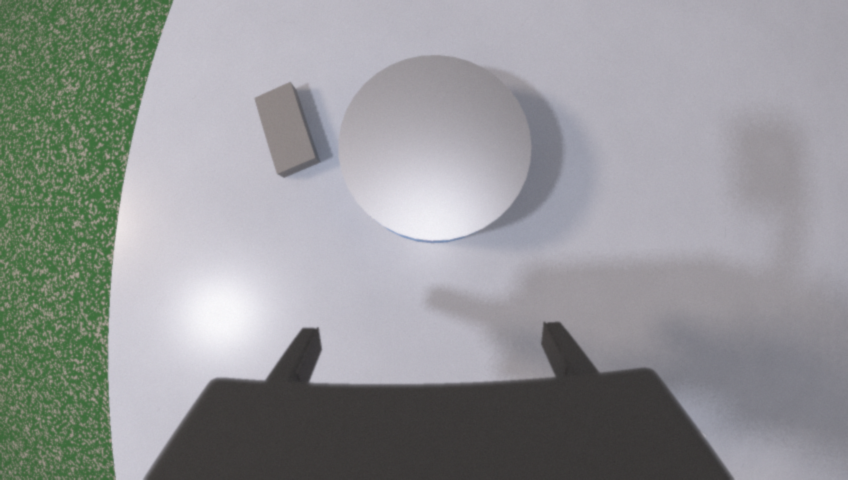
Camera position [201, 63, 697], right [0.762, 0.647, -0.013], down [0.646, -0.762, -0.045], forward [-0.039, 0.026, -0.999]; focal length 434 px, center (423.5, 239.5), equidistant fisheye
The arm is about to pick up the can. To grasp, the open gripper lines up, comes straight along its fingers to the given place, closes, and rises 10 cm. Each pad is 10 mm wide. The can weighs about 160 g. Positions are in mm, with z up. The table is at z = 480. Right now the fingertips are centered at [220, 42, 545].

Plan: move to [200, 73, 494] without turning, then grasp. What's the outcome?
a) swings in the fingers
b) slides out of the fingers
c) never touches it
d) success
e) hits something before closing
b

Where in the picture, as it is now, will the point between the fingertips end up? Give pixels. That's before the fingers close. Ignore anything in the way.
[440, 240]

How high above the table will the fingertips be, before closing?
14 mm

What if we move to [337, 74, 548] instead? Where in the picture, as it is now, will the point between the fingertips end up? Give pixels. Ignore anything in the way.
[691, 443]

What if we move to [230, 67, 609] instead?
[546, 331]

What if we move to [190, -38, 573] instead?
[209, 459]

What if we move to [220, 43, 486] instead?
[431, 315]

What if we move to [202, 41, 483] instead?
[401, 294]

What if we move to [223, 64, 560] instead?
[483, 299]
